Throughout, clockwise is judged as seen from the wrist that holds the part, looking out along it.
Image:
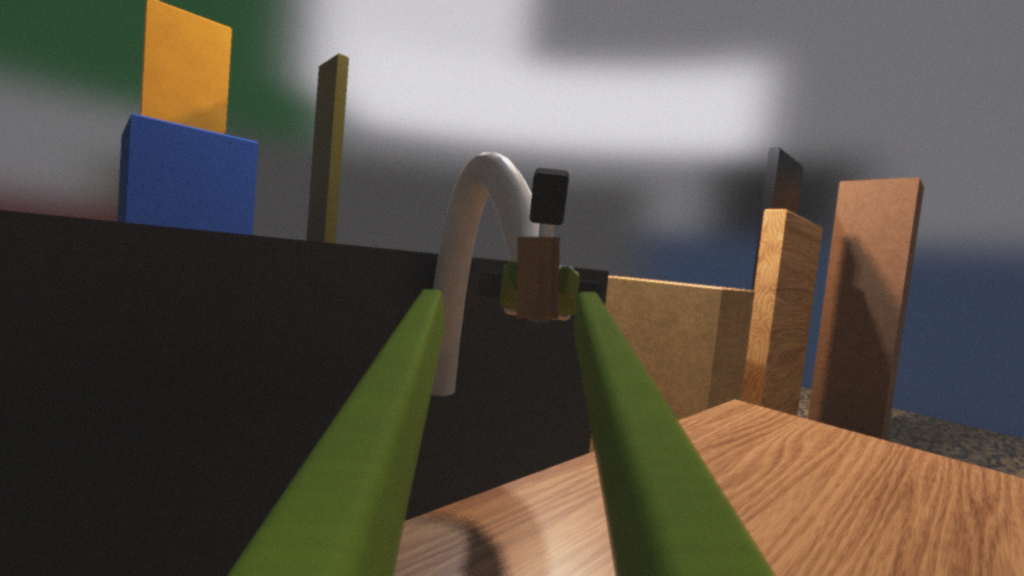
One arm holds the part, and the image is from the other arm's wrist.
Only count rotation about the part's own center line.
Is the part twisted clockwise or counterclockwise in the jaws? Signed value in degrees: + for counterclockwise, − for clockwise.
-5

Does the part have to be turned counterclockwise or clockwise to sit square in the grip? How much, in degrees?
Counterclockwise, 5°
